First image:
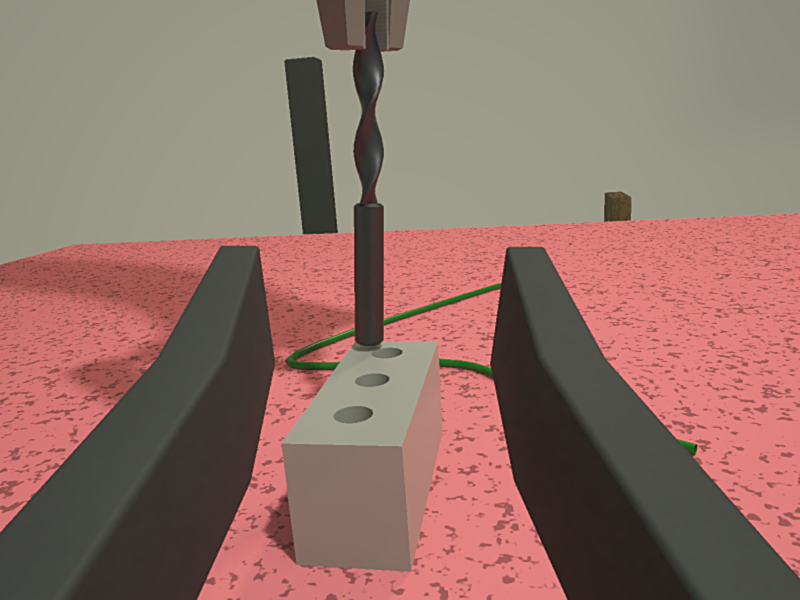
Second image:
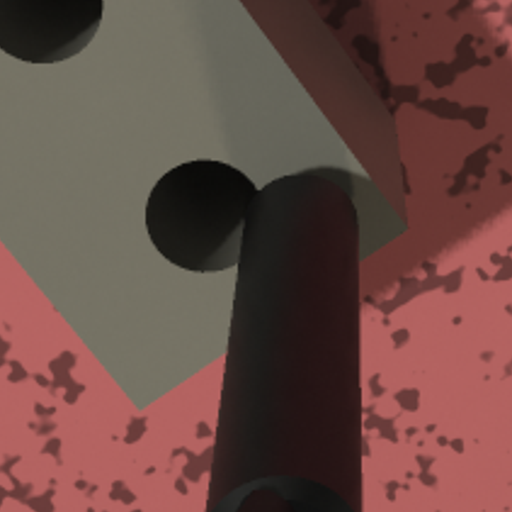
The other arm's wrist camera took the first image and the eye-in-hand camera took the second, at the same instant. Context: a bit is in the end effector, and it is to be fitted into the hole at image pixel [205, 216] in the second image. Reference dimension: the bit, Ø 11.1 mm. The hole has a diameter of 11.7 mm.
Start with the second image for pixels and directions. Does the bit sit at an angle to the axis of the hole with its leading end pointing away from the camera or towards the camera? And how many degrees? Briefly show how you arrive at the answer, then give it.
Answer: Leading end at (301, 221)
30 mm back along its center line: (292, 382)
If it were straight, that would be at (293, 348)
The difference has a component of 34.2 px away from the camera
At about 11.59 px/mm, that's 34.2 / 11.59 = 3.0 mm
Its back end leans asin(3.0 / 30) = 6° that way, so its leading end points towards the camera
Answer: Towards, 6 degrees

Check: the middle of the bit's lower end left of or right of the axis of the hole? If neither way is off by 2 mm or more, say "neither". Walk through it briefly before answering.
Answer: Leading end at (301, 221), hole at (205, 216)
Gap along the axis ≈ 2.1 mm
Pushed straight in, it lands at (302, 214)
Its miss has a component of 95.7 px right
Scale that way ≈ 10.21 px/mm
Offset = 95.7 / 10.21 = 9.4 mm
Answer: Right
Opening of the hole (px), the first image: (387, 352)
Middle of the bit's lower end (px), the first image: (369, 343)
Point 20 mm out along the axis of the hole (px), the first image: (383, 300)
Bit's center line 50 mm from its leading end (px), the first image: (368, 210)
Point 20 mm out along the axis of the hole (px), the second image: (187, 294)
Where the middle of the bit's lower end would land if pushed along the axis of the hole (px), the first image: (369, 348)
